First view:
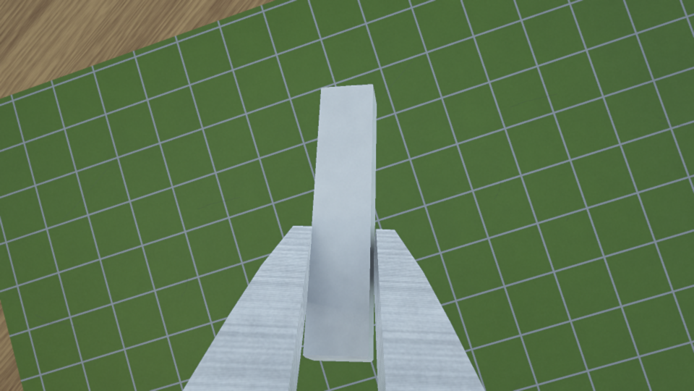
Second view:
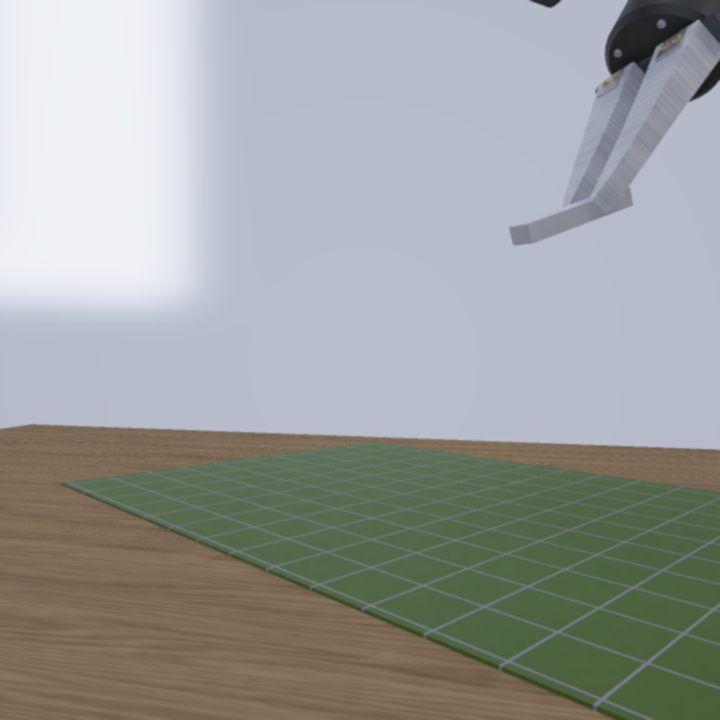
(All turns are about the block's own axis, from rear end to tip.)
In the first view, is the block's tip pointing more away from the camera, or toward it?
Away

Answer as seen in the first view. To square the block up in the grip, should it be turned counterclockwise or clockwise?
Clockwise
